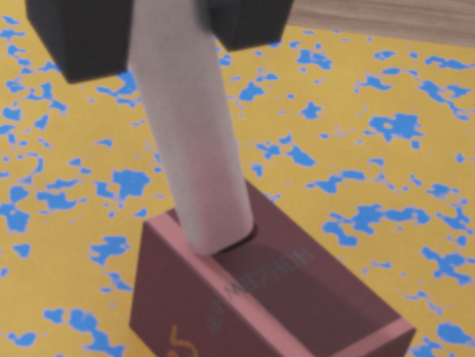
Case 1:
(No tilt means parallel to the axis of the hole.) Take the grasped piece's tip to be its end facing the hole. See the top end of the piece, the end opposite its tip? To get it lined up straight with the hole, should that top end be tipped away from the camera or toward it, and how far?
Away from the camera, 16 degrees.

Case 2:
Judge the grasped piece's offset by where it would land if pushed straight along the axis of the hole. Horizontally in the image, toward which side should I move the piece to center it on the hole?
The right.

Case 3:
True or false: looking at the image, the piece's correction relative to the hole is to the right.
True

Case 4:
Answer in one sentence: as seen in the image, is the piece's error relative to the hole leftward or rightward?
Its error is leftward.

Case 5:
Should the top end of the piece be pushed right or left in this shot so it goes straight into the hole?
Right.

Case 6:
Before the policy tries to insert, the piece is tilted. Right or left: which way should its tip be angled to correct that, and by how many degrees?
Left, 14 degrees

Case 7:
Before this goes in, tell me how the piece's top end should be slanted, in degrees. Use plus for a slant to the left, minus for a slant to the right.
-14°

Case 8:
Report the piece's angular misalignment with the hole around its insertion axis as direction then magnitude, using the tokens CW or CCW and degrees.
CW 13

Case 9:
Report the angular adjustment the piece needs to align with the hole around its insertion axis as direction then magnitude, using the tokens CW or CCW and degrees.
CCW 13

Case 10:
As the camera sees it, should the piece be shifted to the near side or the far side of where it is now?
the far side
